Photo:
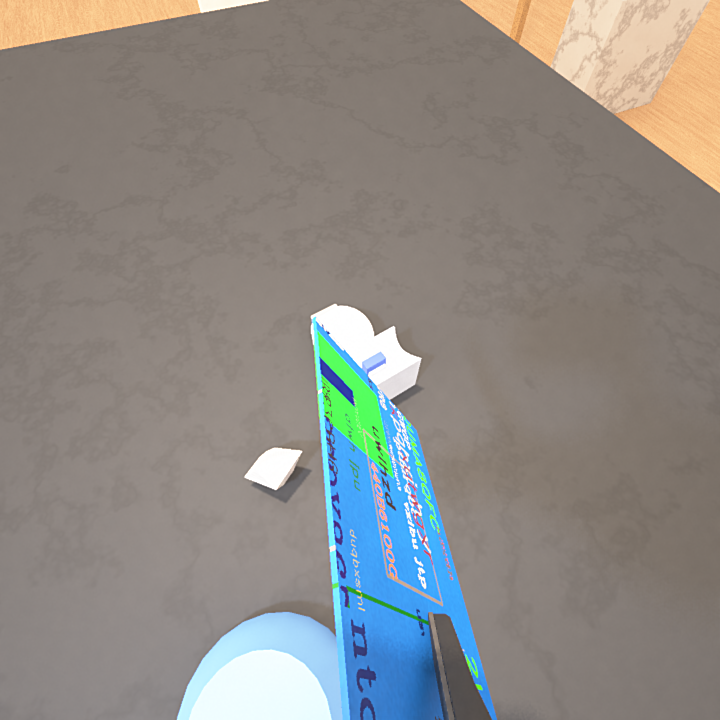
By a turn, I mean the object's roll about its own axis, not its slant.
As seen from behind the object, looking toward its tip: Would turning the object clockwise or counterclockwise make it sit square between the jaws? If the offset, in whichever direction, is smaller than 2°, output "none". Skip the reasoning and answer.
Clockwise
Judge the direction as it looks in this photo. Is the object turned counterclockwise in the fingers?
Yes
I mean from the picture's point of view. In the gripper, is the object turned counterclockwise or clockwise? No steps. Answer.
Counterclockwise
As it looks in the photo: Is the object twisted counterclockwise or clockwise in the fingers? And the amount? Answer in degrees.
Counterclockwise, 28°
